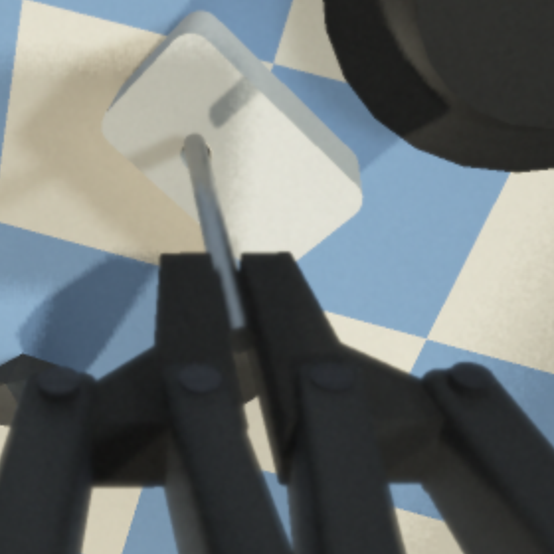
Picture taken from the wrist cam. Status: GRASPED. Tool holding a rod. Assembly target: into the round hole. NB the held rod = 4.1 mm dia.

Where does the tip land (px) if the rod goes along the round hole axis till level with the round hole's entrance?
[195, 138]
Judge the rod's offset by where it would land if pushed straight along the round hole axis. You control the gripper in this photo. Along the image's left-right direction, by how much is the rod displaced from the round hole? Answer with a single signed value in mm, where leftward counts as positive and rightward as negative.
+1.0 mm
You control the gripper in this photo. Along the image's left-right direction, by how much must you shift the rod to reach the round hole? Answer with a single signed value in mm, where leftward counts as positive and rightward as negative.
-1.0 mm
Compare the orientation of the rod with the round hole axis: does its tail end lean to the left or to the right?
right
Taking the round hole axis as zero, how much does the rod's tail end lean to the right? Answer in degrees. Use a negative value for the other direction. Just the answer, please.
12
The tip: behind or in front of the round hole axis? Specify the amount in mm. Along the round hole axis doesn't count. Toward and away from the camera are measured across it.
in front, 3.3 mm
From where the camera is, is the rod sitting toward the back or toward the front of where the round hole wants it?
front
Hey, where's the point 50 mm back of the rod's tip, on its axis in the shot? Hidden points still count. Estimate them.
[228, 289]
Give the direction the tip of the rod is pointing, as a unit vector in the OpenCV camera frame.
[-0.02, -0.55, 0.83]
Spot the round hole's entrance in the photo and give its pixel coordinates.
[196, 155]
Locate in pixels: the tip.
[194, 143]
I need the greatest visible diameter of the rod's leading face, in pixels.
22 px
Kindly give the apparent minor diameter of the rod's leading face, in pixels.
20 px
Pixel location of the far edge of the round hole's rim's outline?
[193, 168]
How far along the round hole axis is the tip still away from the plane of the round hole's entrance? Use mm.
2.6 mm
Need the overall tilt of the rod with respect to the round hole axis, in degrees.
12 deg
